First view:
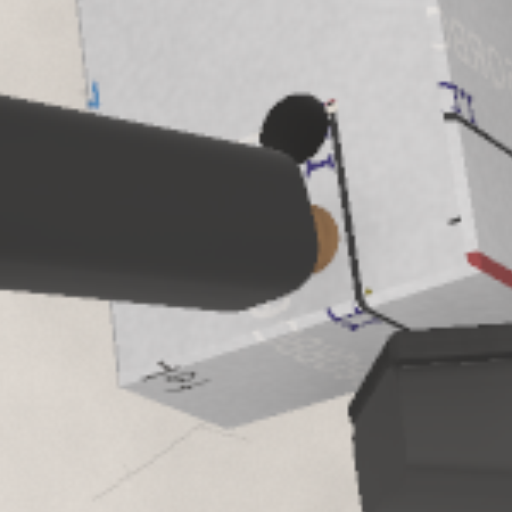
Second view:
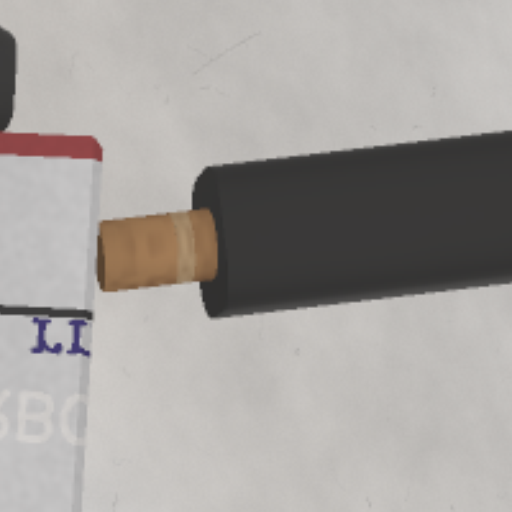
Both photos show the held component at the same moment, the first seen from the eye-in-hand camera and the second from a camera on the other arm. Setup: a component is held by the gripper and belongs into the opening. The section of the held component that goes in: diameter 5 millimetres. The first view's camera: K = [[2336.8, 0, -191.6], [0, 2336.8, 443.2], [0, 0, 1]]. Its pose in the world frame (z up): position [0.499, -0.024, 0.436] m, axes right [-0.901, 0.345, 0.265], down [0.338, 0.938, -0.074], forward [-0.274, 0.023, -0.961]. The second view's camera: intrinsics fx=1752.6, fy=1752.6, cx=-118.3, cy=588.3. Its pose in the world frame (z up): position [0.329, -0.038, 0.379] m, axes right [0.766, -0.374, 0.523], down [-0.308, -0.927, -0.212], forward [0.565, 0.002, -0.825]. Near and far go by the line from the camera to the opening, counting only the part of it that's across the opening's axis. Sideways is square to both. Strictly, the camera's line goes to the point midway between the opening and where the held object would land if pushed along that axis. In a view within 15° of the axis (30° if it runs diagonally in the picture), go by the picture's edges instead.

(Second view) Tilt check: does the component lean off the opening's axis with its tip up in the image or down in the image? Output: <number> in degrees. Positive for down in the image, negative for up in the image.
10
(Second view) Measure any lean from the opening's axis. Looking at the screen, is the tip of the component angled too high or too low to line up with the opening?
Too low
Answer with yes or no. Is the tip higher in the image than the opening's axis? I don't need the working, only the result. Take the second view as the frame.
yes
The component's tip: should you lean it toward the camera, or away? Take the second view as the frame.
away
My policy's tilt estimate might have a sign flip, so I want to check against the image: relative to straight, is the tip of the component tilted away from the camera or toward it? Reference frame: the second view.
The tip is tilted toward the camera.
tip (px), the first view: [308, 240]
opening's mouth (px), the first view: [293, 130]
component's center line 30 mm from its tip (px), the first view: [55, 202]
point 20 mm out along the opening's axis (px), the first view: [141, 39]
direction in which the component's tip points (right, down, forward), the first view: [0.67, 0.01, 0.74]
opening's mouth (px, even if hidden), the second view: [78, 383]
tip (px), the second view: [99, 257]
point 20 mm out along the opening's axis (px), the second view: [361, 398]
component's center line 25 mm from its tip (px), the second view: [447, 215]
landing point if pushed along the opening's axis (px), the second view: [86, 256]
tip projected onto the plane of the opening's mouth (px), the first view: [315, 243]
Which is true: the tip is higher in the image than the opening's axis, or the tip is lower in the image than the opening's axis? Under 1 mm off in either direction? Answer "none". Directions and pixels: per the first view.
lower
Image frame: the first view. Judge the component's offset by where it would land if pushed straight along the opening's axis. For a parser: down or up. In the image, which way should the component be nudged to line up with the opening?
up
